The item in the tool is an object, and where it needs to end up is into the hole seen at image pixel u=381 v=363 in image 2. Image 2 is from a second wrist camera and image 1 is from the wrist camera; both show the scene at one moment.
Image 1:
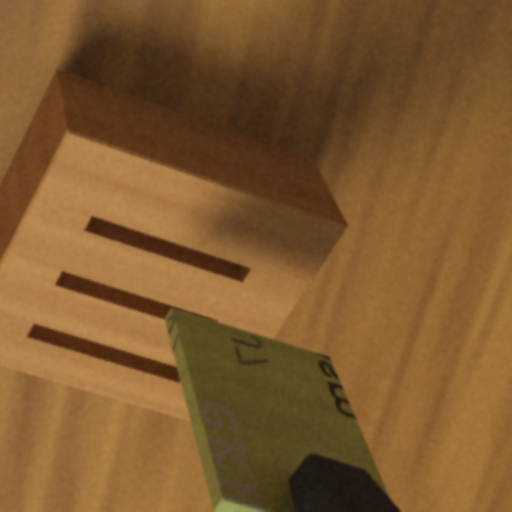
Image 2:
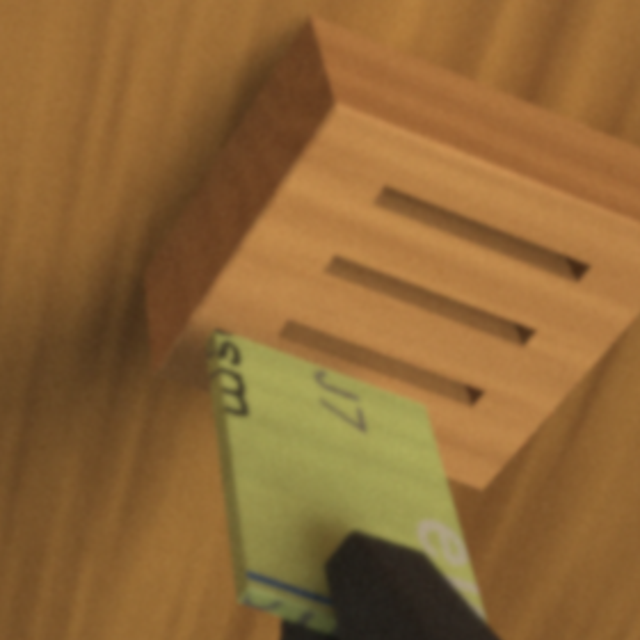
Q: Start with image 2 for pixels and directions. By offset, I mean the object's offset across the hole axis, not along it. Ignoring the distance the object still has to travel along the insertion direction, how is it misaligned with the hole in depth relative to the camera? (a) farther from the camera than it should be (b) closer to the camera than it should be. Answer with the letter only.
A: b
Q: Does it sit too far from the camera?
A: No.
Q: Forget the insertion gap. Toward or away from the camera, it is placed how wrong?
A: Too much toward the camera
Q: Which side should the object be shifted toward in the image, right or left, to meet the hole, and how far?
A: Right, 6.8 mm
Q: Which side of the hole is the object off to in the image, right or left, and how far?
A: Left, 6.8 mm
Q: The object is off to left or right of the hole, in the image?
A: Left
